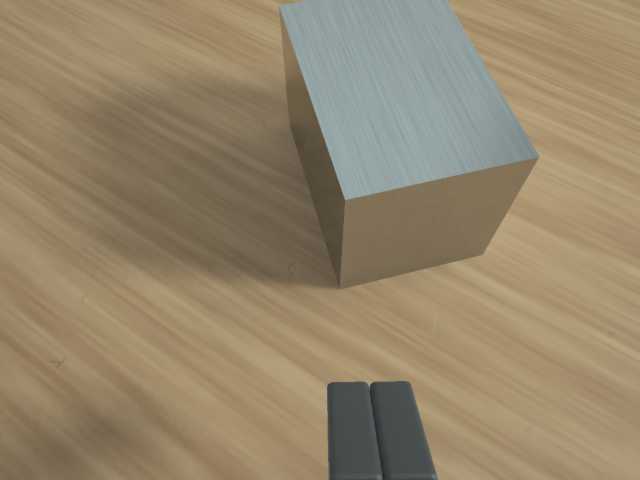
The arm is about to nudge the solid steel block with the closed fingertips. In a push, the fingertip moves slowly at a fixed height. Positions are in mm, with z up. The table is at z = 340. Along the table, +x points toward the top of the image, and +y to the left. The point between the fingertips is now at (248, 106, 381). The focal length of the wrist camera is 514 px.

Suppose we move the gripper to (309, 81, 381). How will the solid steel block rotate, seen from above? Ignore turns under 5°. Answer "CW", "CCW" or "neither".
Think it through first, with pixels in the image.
The push goes from (368, 405) to (450, 177).
In the image, it goes mostly up.
The center of mass is at (386, 136). Projected to the push's height, it's at (390, 106).
The push's line passes right of the center of mass.
Pushing up, right of the center of mass, turns it counterclockwise.
Answer: CCW
